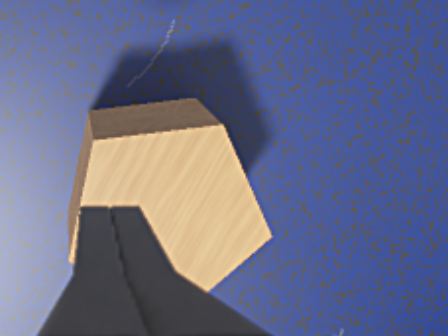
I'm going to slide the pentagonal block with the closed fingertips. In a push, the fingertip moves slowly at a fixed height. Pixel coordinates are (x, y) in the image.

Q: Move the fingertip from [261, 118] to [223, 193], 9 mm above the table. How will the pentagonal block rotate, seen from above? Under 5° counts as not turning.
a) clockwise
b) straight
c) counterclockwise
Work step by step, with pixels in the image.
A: In the image, it goes mostly down.
The center of mass is at [157, 194]. Projected to the push's height, it's at [152, 182].
The push's line passes right of the center of mass.
Pushing down, right of the center of mass, turns it clockwise.
Answer: a
